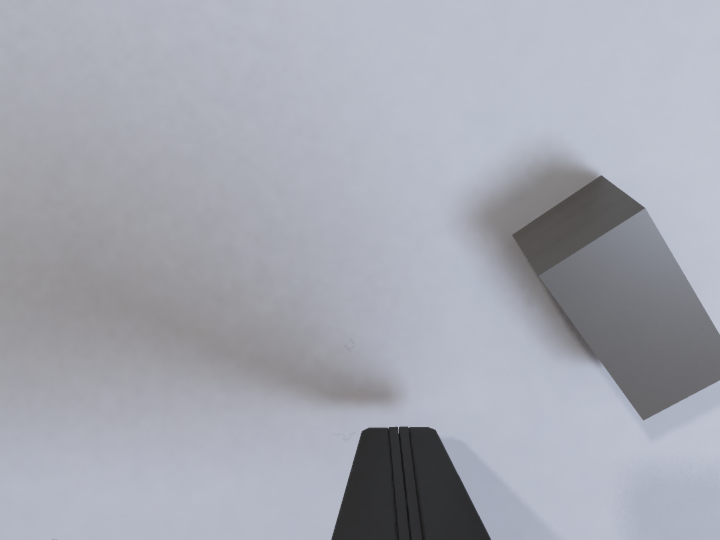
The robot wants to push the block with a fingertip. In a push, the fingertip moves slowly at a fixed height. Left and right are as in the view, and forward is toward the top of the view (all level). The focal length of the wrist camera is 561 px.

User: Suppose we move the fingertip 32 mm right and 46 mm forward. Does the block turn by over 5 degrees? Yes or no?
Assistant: Yes

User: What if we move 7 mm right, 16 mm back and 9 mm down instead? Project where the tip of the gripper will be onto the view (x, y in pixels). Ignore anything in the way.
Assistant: (421, 455)
